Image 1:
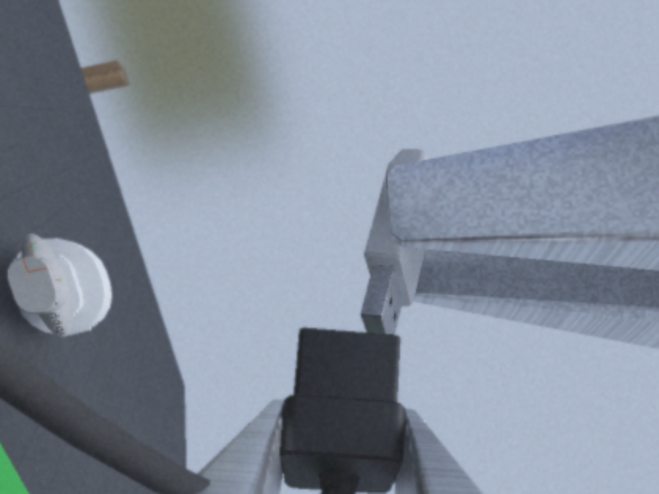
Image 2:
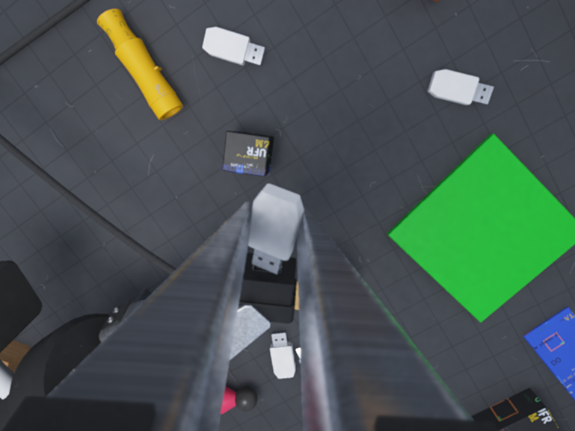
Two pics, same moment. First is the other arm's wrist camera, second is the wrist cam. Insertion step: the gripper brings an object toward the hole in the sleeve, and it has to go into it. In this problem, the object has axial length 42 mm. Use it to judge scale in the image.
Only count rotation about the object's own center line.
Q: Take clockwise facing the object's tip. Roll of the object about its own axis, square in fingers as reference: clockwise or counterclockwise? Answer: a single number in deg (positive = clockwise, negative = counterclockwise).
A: -19
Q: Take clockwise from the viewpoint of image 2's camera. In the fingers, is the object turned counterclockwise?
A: no
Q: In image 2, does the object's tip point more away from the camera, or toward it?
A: away
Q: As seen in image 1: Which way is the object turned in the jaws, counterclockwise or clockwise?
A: counterclockwise
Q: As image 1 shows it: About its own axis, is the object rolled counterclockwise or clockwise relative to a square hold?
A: counterclockwise
